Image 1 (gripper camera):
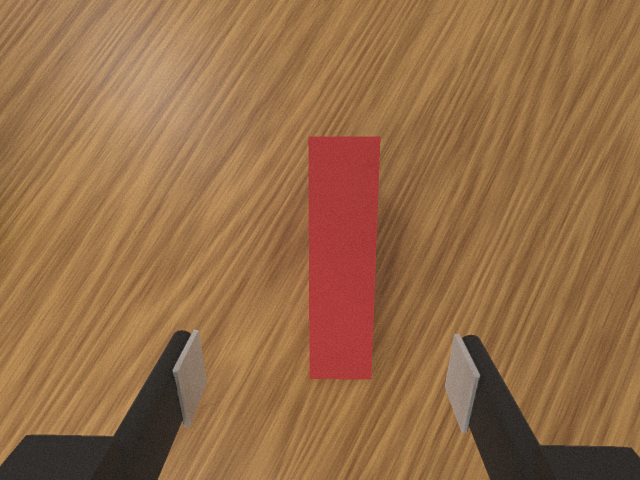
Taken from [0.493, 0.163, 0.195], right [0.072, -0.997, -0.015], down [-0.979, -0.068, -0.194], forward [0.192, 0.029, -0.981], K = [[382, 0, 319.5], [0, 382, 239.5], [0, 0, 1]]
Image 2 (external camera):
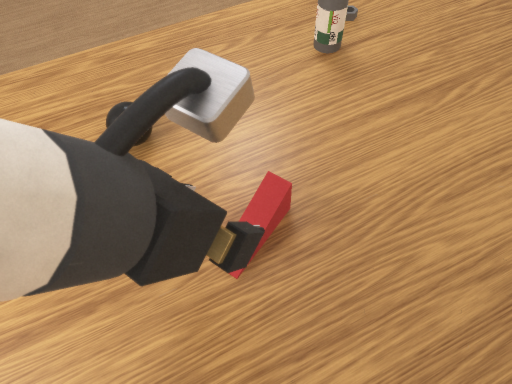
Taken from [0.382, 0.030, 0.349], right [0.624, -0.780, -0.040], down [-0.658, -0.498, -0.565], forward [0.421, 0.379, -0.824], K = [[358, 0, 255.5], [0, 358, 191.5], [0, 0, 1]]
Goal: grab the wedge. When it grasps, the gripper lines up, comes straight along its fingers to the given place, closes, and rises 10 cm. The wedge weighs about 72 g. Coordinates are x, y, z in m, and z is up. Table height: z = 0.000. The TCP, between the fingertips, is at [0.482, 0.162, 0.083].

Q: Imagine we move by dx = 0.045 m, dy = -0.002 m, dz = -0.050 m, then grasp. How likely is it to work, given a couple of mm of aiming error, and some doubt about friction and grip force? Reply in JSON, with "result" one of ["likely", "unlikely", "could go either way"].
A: {"result": "could go either way"}
